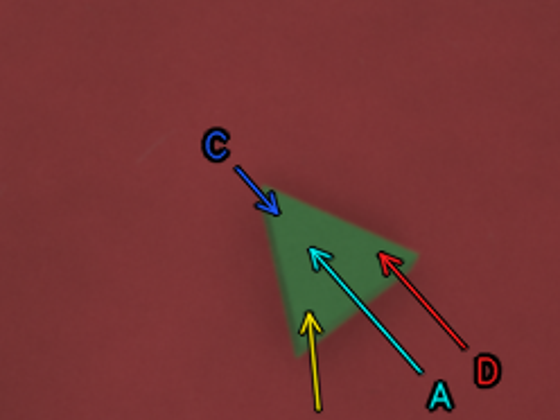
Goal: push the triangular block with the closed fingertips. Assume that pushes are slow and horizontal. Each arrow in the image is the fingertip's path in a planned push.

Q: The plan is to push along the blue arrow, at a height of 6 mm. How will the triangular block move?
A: It slides along with almost no turn.
